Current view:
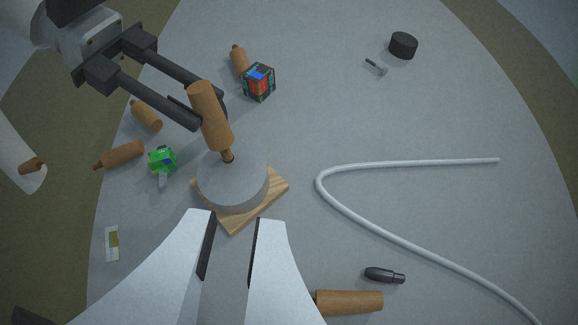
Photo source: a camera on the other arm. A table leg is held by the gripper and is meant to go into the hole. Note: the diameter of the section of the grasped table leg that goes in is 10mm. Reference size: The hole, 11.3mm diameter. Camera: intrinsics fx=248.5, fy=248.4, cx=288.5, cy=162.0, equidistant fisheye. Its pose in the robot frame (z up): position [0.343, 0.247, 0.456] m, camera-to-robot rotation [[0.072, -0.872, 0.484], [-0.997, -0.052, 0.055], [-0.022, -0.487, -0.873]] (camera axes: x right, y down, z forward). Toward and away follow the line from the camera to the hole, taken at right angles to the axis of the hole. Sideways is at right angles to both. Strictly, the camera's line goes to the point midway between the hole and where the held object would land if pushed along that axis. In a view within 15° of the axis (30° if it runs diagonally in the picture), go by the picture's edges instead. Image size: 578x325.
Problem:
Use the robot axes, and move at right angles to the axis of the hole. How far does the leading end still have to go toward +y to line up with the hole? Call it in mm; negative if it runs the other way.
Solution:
0.1

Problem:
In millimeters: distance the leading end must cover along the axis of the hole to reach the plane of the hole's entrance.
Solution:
1.0 mm

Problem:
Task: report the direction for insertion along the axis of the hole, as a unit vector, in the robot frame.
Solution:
[0.00, 0.00, -1.00]

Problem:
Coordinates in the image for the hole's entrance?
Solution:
[228, 158]

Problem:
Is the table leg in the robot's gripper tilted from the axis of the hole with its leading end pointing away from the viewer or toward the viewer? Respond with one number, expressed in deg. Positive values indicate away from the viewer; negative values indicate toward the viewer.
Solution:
-11

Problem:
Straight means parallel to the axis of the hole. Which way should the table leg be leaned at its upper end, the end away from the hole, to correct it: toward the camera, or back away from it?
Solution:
Toward the camera

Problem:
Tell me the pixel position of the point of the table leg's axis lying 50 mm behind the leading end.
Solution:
[210, 117]

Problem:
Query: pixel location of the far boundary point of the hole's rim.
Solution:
[226, 153]

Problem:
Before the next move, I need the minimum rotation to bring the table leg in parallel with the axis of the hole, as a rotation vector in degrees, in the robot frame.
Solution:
[6, -9, 0]

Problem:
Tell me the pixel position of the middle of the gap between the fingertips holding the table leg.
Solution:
[210, 111]

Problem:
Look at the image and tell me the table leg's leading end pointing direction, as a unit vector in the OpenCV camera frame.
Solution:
[0.11, 0.62, 0.77]

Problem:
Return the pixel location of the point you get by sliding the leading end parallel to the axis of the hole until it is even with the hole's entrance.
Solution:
[228, 158]

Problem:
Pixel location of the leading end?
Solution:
[228, 157]
